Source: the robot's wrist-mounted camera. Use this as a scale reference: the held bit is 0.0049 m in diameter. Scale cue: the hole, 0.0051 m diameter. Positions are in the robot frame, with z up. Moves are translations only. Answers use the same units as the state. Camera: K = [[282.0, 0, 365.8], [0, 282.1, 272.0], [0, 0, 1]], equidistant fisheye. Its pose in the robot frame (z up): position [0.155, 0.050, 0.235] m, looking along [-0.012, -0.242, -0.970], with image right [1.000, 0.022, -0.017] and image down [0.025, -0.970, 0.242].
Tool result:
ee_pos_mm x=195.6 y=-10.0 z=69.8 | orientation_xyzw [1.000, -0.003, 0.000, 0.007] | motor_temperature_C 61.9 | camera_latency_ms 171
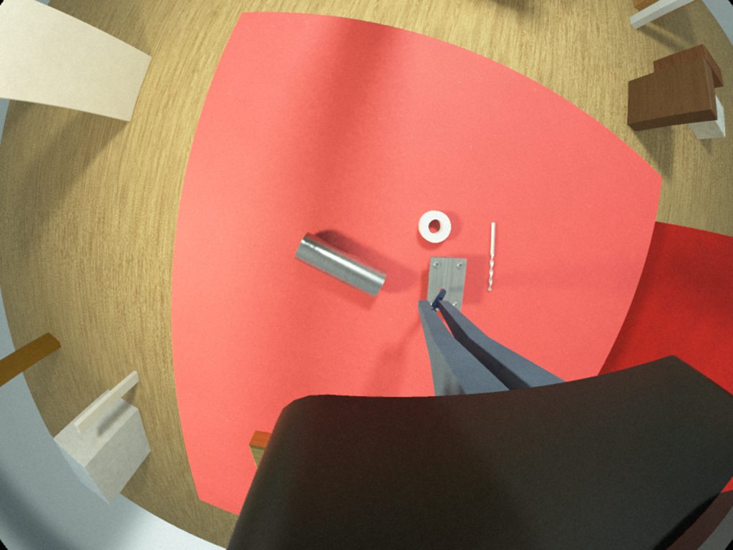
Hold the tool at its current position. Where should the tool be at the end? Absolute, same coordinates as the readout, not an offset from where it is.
x=195.6 y=-10.0 z=69.8
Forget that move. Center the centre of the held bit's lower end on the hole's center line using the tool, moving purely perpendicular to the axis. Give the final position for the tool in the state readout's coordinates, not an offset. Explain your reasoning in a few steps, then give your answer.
Now at x=195.6 y=-10.0 z=69.8
Move by x=0.9 y=-1.5 z=0.0
x: 195.6 + 0.9 = 196.5
y: -10.0 - 1.5 = -11.5
z: 69.8 + 0.0 = 69.8
So: x=196.5 y=-11.5 z=69.8
